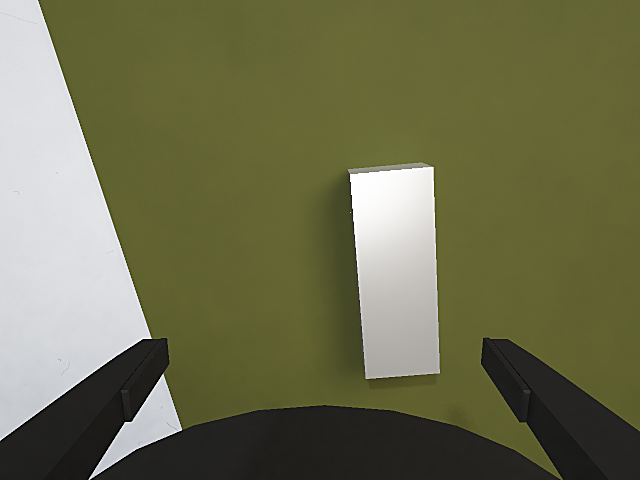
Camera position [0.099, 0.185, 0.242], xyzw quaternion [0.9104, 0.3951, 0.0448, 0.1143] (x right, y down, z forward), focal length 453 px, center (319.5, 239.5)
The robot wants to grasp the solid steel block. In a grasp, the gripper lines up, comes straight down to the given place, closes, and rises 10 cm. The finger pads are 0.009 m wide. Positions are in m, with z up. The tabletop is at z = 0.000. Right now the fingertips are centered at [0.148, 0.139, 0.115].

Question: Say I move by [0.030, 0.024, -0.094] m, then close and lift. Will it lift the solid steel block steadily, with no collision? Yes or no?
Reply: Yes

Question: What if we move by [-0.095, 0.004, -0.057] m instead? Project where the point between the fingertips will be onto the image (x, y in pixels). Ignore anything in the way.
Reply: [166, 113]

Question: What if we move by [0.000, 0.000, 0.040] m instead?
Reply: [324, 437]

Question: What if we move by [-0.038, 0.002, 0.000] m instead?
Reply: [239, 259]

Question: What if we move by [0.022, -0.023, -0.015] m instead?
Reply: [319, 411]

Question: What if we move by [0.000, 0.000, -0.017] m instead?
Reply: [324, 326]

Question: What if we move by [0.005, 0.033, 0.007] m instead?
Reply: [421, 302]

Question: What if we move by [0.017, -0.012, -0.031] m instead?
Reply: [331, 362]

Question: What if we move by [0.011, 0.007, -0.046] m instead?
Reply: [355, 302]
